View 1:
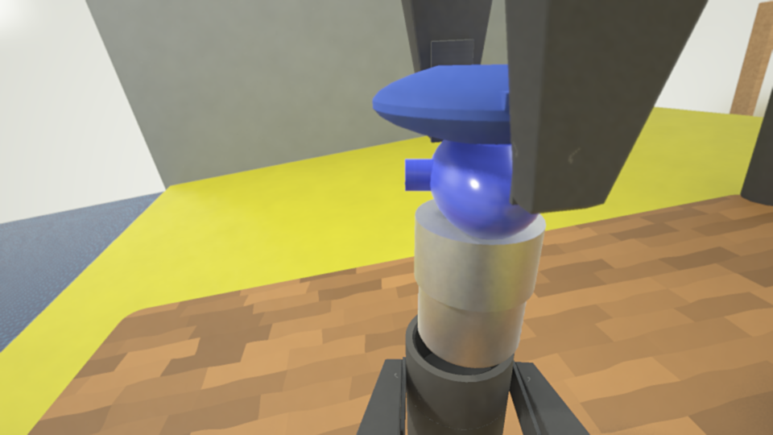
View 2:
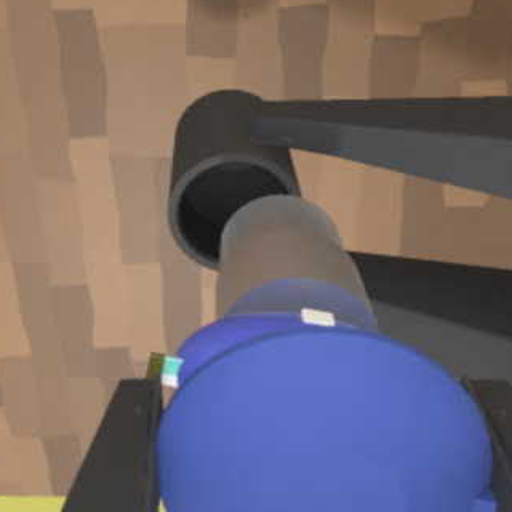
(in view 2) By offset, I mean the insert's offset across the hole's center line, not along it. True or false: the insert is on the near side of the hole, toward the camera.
False
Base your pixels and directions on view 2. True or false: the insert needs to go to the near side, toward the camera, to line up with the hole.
True
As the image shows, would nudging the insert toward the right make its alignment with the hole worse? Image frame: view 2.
Yes
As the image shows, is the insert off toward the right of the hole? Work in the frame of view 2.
Yes
